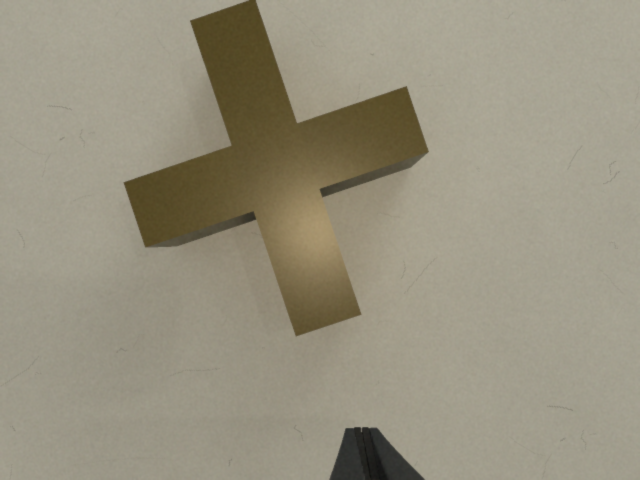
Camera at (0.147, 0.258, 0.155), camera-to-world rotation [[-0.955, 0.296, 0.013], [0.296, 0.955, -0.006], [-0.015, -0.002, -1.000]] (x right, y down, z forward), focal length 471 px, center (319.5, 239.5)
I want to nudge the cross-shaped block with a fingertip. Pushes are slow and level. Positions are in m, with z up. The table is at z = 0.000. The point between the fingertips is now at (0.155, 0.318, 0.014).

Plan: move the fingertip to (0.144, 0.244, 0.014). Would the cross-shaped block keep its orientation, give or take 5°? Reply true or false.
false

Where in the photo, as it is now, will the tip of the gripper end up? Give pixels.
(322, 192)

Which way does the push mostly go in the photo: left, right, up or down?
up
